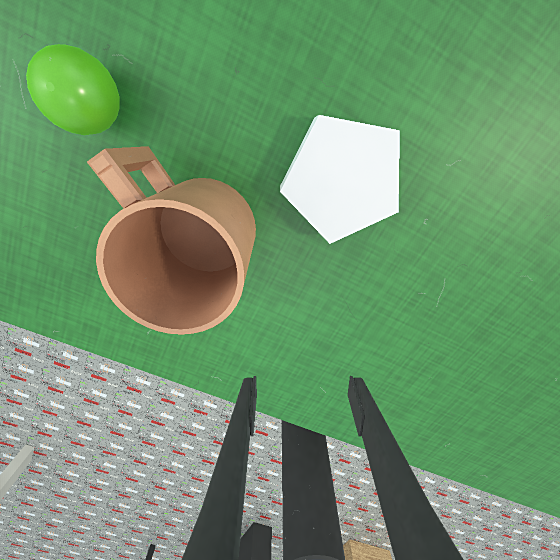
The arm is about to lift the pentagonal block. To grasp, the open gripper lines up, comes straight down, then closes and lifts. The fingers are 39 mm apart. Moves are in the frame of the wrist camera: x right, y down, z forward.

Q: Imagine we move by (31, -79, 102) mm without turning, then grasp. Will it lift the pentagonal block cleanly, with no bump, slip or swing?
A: No.

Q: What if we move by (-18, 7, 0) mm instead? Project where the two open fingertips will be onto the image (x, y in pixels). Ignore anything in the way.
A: (214, 401) and (306, 401)

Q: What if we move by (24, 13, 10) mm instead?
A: (309, 407) and (394, 406)

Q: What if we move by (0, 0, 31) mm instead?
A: (261, 364) and (335, 364)

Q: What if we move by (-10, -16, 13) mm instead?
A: (238, 341) and (321, 340)

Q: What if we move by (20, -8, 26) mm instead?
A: (299, 351) and (375, 351)

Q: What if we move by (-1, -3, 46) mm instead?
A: (261, 351) and (328, 351)

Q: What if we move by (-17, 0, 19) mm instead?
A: (225, 371) and (305, 371)

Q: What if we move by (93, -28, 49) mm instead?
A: (422, 308) and (489, 308)
